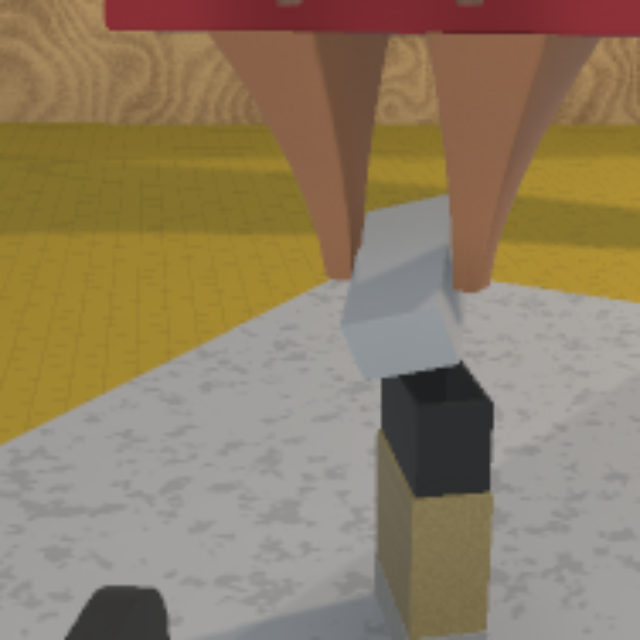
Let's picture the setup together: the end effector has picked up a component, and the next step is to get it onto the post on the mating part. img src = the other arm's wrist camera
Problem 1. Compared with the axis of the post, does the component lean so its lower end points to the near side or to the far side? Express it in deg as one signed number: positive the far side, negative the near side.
19
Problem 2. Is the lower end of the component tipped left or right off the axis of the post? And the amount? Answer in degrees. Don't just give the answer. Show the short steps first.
Lower end at [422, 311]
10 mm back along its center line: [405, 270]
If it were straight, that would be at [423, 262]
The difference has a component of 17.0 px left
At about 5.25 px/mm, that's 17.0 / 5.25 = 3.2 mm
Its top leans asin(3.2 / 10) = 19° that way, so its lower end points right
Answer: Right, 19 degrees
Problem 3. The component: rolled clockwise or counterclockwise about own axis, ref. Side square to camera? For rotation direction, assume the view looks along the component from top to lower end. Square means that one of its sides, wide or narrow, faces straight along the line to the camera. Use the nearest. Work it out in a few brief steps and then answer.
Across its lower end, its midline runs from [377, 320] to [467, 303]
Square to the camera, that would run from [378, 329] to [465, 294]
So it's rolled about 18° clockwise
Answer: Clockwise
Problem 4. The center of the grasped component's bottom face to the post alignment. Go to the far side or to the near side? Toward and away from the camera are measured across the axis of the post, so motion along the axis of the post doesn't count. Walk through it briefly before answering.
Lower end at [422, 311], post at [434, 373]
Gap along the axis ≈ 10.4 mm
Pushed straight on, it lands at [420, 361]
Its miss has a component of 11.6 px to the far side
Scale that way ≈ 1.77 px/mm
Offset = 11.6 / 1.77 = 6.6 mm
Answer: Near side
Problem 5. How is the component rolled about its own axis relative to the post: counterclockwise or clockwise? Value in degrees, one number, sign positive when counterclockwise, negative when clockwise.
-21
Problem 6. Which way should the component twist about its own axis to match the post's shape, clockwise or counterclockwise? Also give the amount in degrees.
Counterclockwise, 21 degrees
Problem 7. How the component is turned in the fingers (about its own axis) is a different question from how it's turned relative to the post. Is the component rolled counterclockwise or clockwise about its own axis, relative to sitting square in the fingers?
Counterclockwise
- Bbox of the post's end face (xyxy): [381, 344, 494, 408]
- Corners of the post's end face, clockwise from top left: [381, 347], [449, 344], [494, 403], [417, 408]
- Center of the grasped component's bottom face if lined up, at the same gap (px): [436, 322]
